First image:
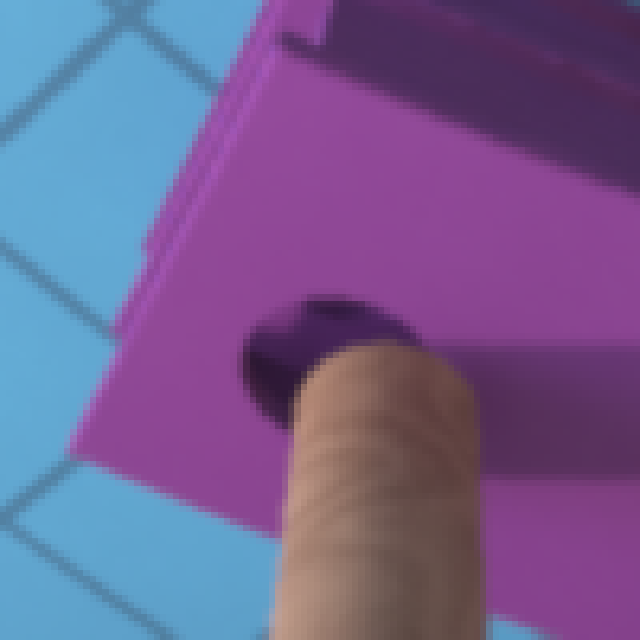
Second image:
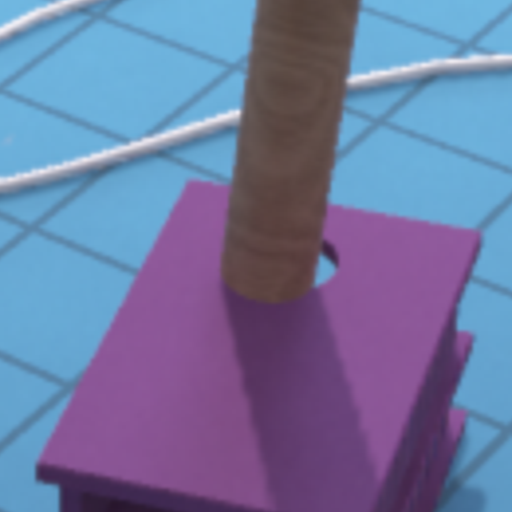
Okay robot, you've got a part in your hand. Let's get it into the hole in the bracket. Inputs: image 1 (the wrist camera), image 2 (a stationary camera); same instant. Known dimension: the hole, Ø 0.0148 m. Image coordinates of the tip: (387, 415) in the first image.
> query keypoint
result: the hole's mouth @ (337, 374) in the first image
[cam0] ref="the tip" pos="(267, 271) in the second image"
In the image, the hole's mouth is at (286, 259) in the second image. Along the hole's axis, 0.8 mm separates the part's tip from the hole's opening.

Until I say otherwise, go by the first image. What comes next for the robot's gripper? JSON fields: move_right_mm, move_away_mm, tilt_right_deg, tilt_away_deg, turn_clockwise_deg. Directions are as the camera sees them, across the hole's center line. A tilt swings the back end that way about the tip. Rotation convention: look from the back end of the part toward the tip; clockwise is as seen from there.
{"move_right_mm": -4.1, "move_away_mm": -2.8, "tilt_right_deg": -2, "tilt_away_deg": 5, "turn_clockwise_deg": 0}
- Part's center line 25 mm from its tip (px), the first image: (381, 605)
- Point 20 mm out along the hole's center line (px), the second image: (291, 141)
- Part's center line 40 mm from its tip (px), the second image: (303, 35)
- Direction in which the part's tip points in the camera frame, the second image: [-0.07, 0.76, 0.65]
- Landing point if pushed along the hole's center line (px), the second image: (267, 276)
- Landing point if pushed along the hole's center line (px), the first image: (388, 409)
